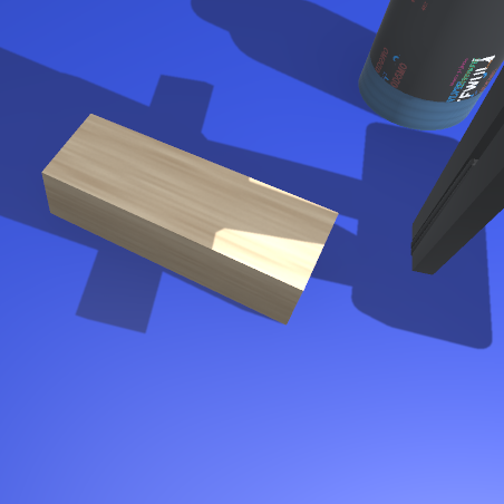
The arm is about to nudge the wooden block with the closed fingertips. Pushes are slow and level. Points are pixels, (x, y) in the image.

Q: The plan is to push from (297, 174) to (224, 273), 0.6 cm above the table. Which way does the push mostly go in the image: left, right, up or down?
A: down

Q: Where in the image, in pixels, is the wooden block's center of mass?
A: (182, 213)

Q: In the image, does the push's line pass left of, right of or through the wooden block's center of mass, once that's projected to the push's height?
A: Right of it

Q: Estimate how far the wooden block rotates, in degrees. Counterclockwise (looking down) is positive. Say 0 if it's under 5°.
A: -39
